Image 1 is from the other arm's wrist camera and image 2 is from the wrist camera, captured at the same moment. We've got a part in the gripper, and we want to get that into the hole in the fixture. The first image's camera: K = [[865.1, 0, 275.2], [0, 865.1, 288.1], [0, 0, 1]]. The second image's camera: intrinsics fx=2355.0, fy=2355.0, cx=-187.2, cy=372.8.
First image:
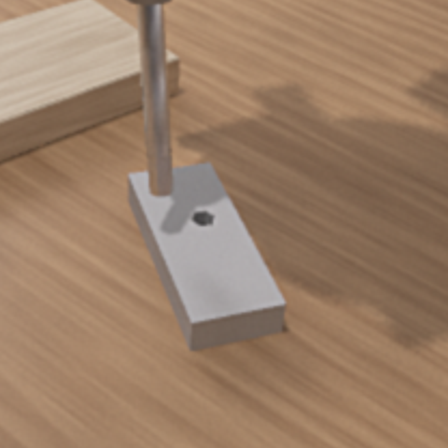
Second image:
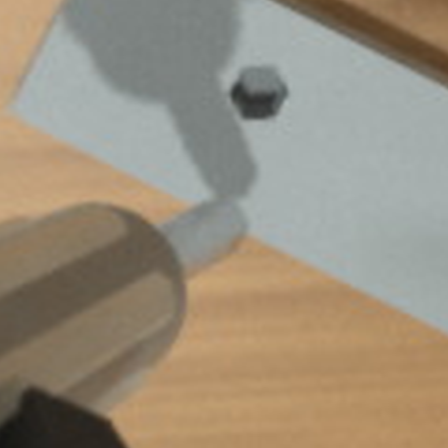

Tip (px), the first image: (161, 193)
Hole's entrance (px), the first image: (203, 218)
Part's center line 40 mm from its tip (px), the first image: (150, 17)
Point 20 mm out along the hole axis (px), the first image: (207, 151)
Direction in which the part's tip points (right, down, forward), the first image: [-0.01, 0.88, 0.48]
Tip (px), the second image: (222, 225)
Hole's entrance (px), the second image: (259, 93)
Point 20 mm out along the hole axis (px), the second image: (268, 138)
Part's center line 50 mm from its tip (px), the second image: (82, 301)
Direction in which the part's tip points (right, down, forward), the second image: [0.38, -0.18, 0.91]
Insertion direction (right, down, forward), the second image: [0.14, -0.32, 0.94]
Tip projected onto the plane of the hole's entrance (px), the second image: (219, 197)
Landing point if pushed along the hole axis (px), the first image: (161, 229)
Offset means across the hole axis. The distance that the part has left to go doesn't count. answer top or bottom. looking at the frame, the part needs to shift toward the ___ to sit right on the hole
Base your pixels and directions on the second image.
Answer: top
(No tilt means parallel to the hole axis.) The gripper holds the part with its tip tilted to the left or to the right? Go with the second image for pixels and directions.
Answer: The tip is tilted to the right.
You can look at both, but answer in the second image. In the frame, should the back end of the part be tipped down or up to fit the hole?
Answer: down
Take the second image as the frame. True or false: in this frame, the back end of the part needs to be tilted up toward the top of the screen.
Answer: False
